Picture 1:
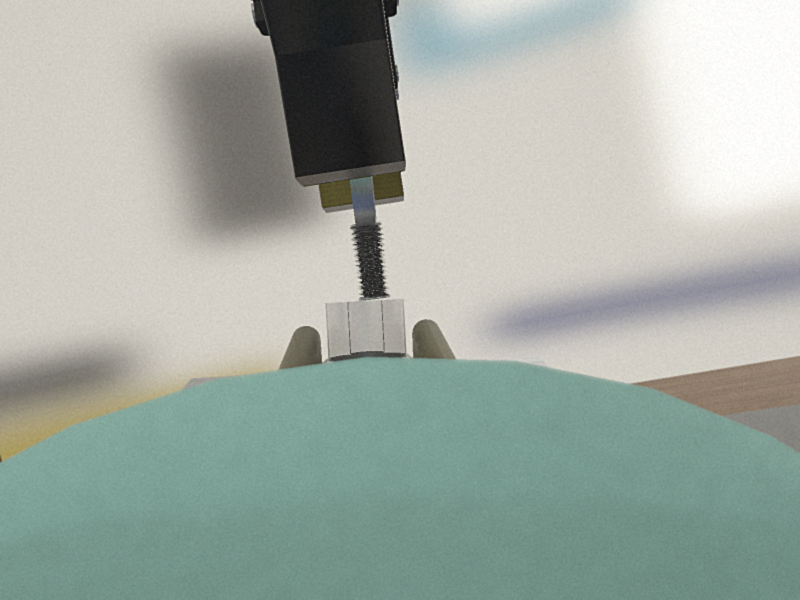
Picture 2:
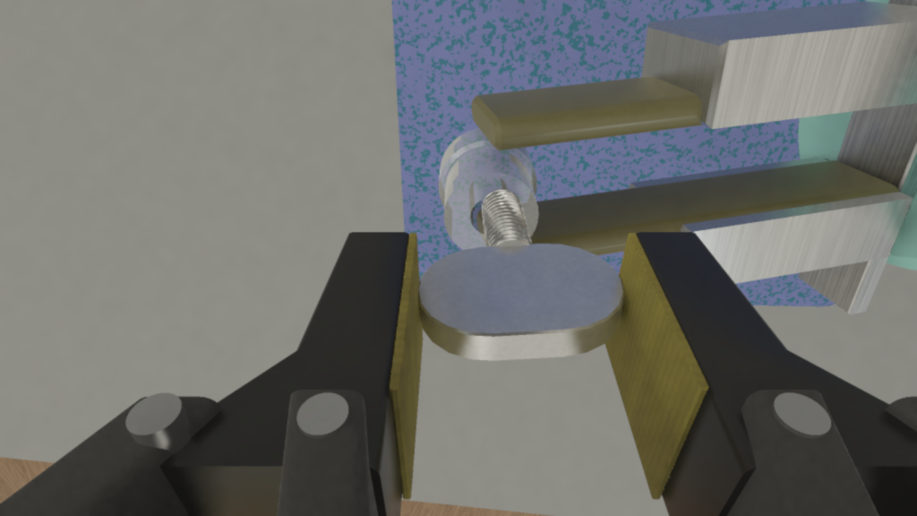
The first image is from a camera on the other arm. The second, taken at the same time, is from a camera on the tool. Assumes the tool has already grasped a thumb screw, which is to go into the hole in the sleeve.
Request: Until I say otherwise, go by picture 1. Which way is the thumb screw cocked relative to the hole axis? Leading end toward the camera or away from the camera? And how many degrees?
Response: 2 degrees away
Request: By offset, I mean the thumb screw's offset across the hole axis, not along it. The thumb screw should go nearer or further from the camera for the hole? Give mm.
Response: Further, 2 mm.
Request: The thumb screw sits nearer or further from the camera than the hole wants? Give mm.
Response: Nearer, 2 mm.
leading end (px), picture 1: (374, 298)
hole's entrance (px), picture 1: (364, 300)
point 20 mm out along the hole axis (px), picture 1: (360, 217)
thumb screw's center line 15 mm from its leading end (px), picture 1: (367, 235)
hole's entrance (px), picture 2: (491, 216)
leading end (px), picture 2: (501, 206)
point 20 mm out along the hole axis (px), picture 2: (497, 271)
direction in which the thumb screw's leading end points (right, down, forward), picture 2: [-0.03, -0.57, 0.82]
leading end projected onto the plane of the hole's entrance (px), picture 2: (501, 205)
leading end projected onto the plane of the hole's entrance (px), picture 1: (374, 300)
